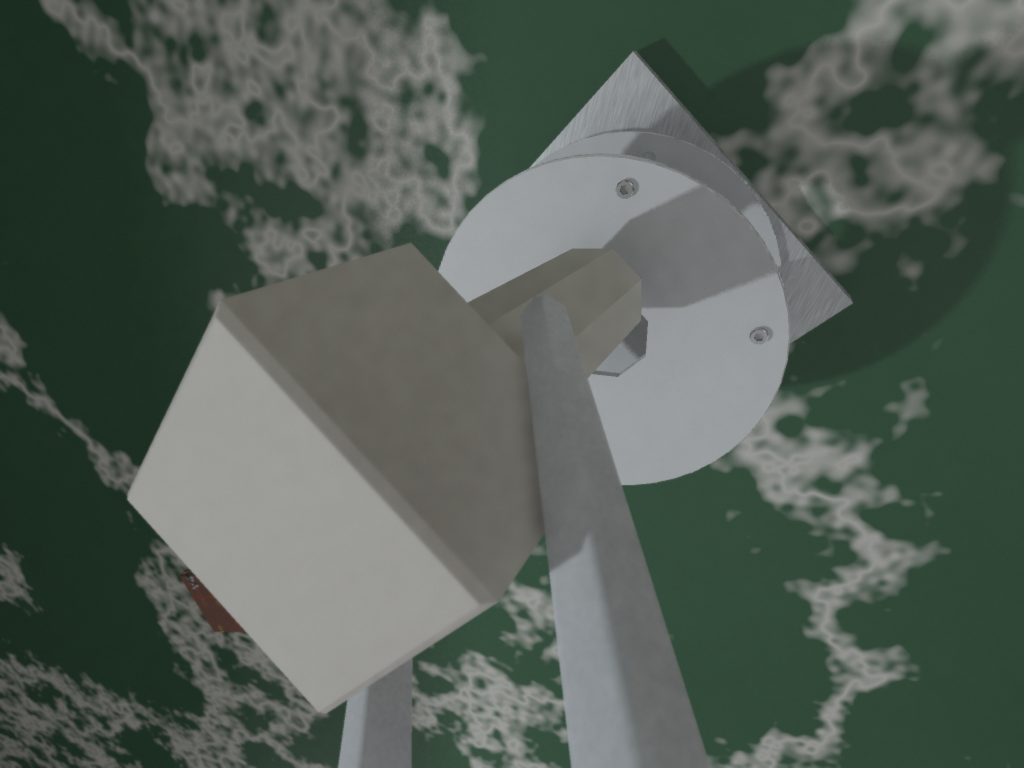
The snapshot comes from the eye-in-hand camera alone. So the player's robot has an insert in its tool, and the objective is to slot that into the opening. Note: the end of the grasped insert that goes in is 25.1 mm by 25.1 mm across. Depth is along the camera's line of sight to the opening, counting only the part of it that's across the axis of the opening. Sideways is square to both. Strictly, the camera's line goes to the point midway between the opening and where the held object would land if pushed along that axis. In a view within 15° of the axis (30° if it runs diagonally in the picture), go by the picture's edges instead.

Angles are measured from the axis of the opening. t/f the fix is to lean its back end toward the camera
false

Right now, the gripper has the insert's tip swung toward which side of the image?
Right

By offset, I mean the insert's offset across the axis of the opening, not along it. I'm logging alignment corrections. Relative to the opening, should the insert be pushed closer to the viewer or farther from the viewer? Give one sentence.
It should be pushed farther from the viewer.

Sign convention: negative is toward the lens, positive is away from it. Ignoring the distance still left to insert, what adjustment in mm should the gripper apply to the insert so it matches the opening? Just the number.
15.5
